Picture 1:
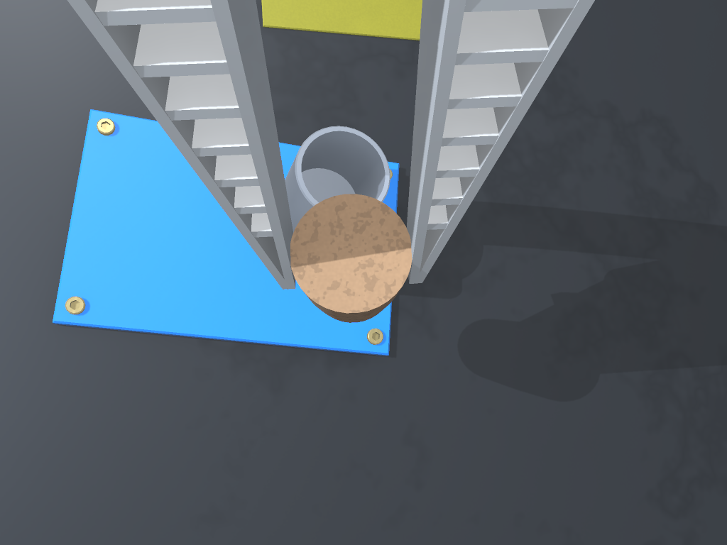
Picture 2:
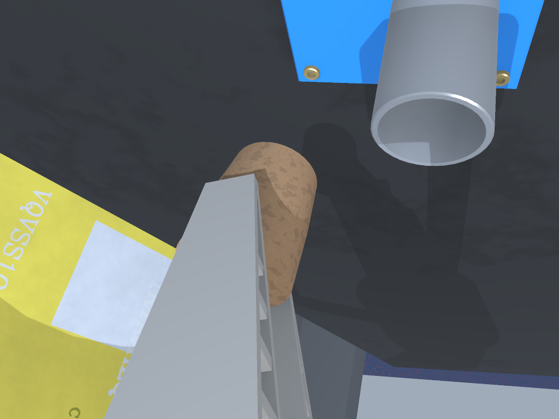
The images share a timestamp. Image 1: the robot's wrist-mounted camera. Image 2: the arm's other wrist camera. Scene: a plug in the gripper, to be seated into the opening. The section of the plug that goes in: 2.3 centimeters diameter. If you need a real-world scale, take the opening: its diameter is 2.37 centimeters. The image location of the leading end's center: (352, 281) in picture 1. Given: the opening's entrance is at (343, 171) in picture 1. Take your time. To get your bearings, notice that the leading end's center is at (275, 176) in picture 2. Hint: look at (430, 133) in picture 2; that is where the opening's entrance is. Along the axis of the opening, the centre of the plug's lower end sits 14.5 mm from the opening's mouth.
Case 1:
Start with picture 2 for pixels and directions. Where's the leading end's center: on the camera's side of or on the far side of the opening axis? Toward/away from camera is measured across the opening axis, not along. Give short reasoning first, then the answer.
Picture 2: leading end at (275, 176), opening at (430, 133)
Picture 1: leading end at (352, 281), opening at (343, 171)
Let g be the gap along the axis, d the offset away from picture 2's camera, and s the offset to the right in picture 2
s ≈ -33.1 mm
In picture 2 it looks 12.0 mm out along the axis: 0.79 g + 0.6 d + 0.11 s = 12.0
In picture 1 it looks 16.6 mm across the axis (right is positive): 0.95 d - 0.31 s = 16.6
Solving: g = 14.7 mm, d = 6.7 mm
So: Far side
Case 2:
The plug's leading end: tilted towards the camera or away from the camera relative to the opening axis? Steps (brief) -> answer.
Leading end at (275, 176)
10 mm back along its center line: (262, 206)
If it were straight, that would be at (265, 213)
The difference has a component of 5.3 px towards the camera
At about 2.06 px/mm, that's 5.3 / 2.06 = 2.6 mm
Its tail end leans asin(2.6 / 10) = 15° that way, so its leading end points away from the camera
So: Away
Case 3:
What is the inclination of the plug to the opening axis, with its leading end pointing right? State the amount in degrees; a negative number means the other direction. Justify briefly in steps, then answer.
Leading end at (275, 176)
10 mm back along its center line: (262, 206)
If it were straight, that would be at (265, 213)
The difference has a component of 3.0 px left
At about 4.42 px/mm, that's 3.0 / 4.42 = 0.7 mm
Its tail end leans asin(0.7 / 10) = 4° that way, so its leading end points right
So: 4
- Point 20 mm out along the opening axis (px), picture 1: (364, 142)
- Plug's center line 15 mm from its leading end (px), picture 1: (351, 267)
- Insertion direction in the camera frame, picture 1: [-0.27, 0.21, 0.94]
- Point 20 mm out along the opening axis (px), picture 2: (421, 209)
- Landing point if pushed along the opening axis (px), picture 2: (288, 127)
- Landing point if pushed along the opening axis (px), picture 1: (338, 292)
